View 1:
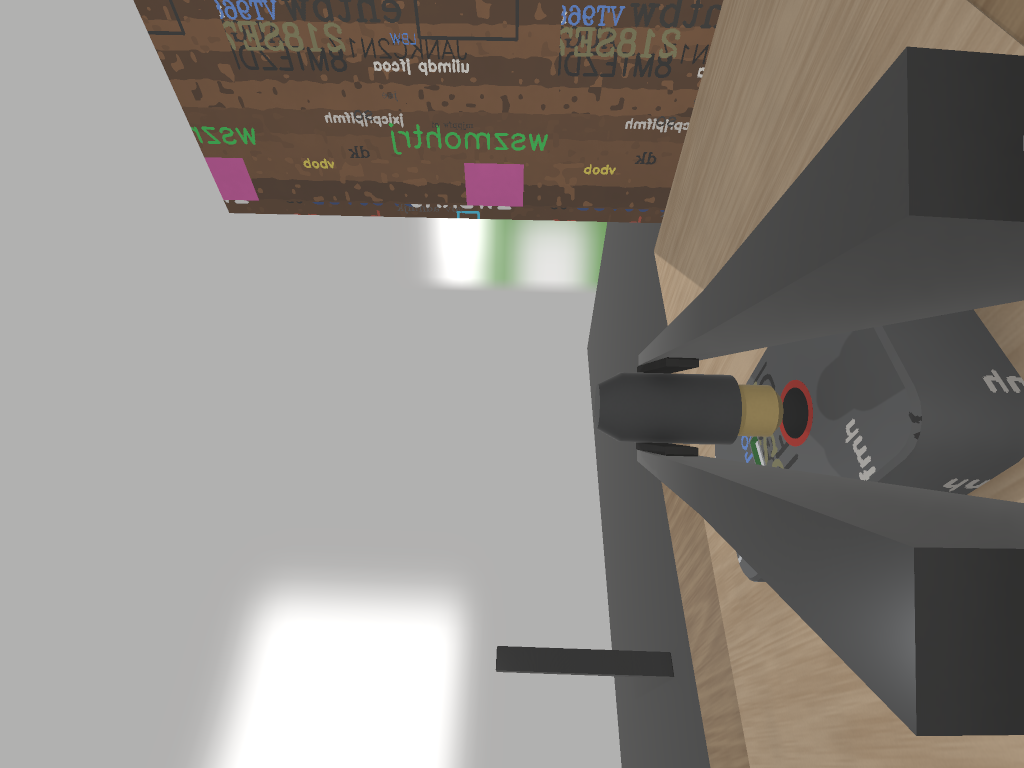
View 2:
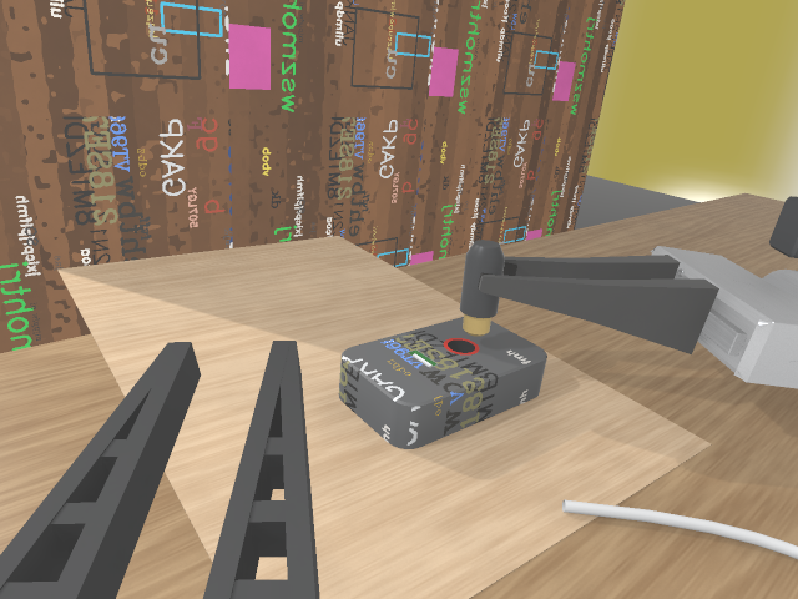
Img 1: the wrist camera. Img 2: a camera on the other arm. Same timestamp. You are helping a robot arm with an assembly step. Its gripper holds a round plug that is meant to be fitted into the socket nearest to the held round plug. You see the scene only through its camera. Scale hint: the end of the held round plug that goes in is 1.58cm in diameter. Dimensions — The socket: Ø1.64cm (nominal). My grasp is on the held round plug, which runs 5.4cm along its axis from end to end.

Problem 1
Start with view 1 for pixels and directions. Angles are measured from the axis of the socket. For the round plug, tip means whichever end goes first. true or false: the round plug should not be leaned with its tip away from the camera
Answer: false
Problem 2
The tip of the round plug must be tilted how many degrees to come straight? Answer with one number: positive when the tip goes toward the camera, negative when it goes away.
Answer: -2°
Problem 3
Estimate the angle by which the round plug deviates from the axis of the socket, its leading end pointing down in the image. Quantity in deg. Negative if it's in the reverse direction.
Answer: 0
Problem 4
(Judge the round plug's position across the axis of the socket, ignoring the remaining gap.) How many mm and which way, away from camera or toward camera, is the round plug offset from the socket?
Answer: 7.1 mm toward the camera.
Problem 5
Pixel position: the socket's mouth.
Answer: (794, 413)
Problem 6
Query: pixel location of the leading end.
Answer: (774, 411)
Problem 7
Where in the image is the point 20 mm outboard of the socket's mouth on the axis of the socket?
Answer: (731, 411)
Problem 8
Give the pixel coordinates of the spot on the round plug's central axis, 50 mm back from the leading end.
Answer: (610, 406)
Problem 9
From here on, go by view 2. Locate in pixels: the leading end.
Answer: (475, 332)
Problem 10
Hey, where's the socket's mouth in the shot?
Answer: (461, 346)
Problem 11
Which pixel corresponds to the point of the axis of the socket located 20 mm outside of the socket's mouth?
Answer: (466, 315)
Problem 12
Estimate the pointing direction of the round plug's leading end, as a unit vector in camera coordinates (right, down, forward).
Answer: [-0.07, 0.92, 0.40]
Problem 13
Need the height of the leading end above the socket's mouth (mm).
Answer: 9.6 mm
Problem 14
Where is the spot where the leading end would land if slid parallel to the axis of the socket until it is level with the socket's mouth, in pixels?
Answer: (473, 346)
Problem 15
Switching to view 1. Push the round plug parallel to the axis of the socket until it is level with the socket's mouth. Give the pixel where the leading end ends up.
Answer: (806, 412)
